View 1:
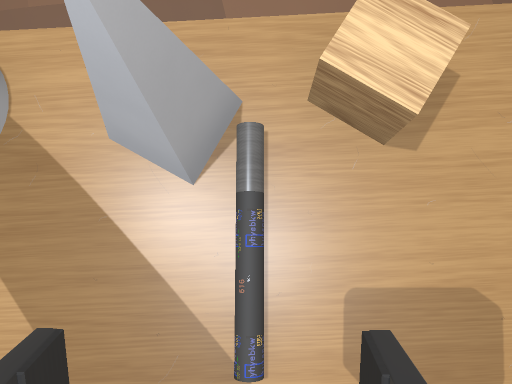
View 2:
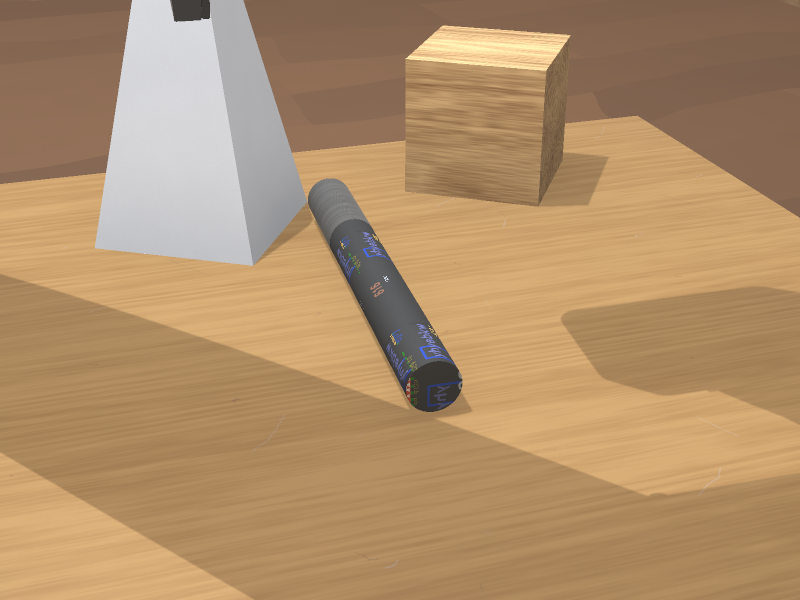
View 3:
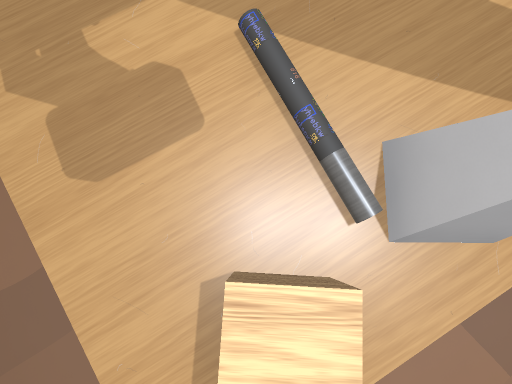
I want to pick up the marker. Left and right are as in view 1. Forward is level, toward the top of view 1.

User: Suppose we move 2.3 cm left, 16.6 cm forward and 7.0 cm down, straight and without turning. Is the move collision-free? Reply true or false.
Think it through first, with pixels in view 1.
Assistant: Path of the gripper's tip: [213, 363] to [190, 1]
Height above the table: 11.0 cm to 4.0 cm
After 10.5 cm, a finger hits the plastic pyramid at [94, 80].
Answer: false
